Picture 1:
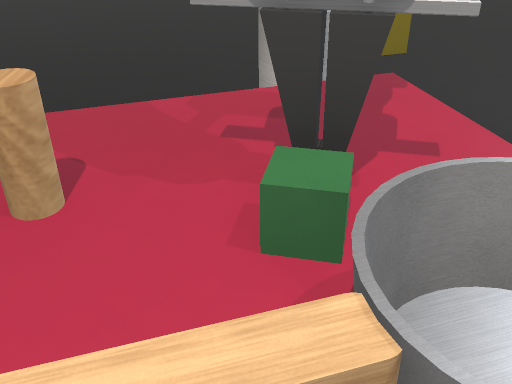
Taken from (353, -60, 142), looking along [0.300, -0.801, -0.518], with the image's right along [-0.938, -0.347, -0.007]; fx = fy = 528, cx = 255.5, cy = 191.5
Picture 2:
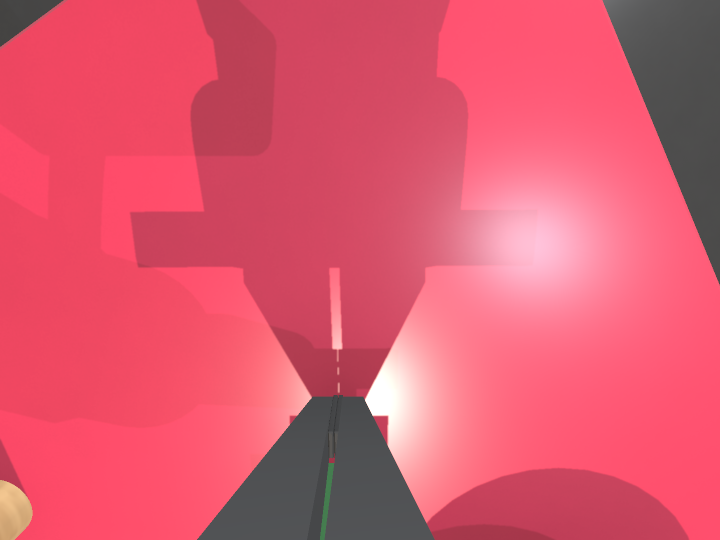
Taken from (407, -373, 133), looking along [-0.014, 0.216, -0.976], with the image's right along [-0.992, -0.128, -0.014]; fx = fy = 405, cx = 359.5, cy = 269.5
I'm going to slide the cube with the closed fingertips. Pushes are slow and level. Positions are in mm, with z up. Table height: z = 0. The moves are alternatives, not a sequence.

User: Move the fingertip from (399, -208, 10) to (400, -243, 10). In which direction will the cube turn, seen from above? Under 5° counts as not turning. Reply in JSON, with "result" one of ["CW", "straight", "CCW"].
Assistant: {"result": "straight"}

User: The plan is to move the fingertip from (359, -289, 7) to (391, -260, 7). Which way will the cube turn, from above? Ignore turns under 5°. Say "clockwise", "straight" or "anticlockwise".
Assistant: anticlockwise

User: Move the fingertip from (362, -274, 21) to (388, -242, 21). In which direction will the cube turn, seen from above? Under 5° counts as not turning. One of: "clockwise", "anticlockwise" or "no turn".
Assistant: clockwise

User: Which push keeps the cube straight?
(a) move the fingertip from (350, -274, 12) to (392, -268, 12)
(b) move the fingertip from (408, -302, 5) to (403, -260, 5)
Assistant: (b)

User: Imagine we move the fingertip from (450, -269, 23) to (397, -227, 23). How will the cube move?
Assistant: It slides, and turns counterclockwise by about 35° (seen from above).

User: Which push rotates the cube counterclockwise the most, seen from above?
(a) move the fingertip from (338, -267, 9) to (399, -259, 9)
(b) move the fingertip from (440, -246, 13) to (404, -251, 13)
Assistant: (a)
